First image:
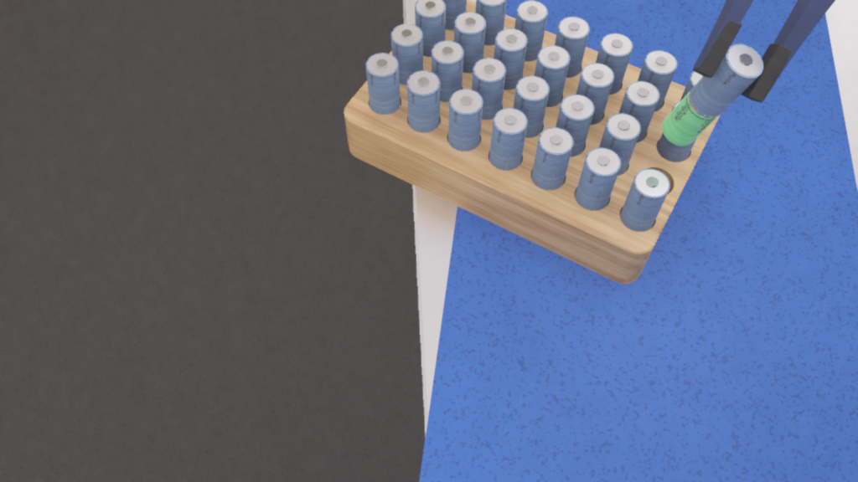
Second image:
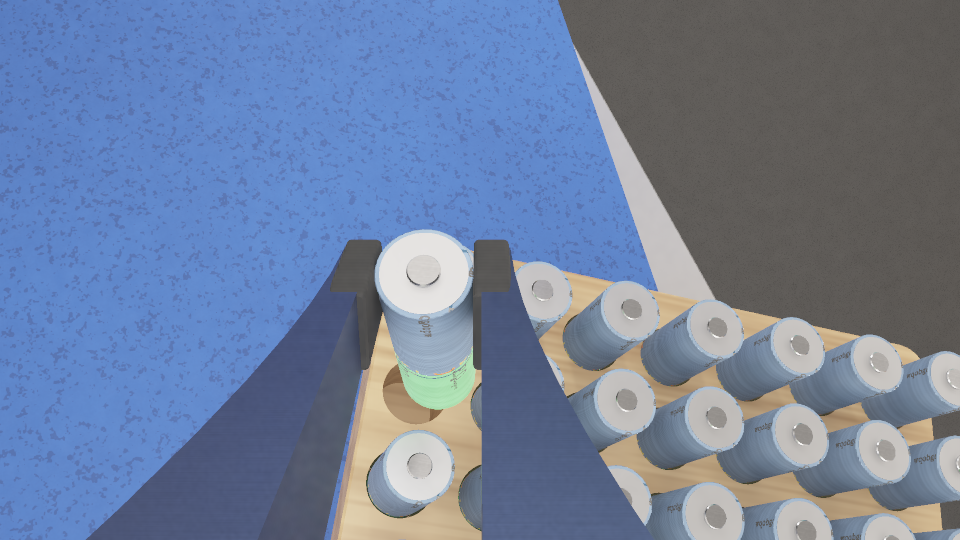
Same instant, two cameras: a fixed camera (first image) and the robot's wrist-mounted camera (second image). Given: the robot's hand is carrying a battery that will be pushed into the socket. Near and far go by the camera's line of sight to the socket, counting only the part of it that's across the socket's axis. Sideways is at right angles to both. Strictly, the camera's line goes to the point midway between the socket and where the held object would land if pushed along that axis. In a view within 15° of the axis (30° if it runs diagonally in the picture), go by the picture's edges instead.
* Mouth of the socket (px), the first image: (656, 181)
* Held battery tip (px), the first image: (678, 130)
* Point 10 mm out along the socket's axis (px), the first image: (660, 172)
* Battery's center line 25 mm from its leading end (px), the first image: (699, 108)
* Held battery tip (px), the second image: (439, 374)
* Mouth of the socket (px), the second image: (415, 391)
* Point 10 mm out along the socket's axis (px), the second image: (420, 384)
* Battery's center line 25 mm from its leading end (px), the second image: (434, 344)
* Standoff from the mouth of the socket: 44.6 mm
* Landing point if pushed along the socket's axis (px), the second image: (413, 407)
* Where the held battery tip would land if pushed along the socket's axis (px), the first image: (659, 175)

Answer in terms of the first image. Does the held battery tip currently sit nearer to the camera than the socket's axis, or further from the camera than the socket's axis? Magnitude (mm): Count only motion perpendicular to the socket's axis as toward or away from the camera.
Further, 5.5 mm

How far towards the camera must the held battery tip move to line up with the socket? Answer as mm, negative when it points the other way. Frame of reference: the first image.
5.5

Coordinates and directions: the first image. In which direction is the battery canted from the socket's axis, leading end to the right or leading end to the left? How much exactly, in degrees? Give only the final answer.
Left, 14°

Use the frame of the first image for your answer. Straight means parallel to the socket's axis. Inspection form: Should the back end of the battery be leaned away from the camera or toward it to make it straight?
The back end should be leaned 2° away from the camera.

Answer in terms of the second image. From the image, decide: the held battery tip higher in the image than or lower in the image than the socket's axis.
Lower

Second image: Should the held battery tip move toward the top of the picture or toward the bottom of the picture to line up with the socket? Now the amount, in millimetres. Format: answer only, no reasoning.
Up, 5.5 mm
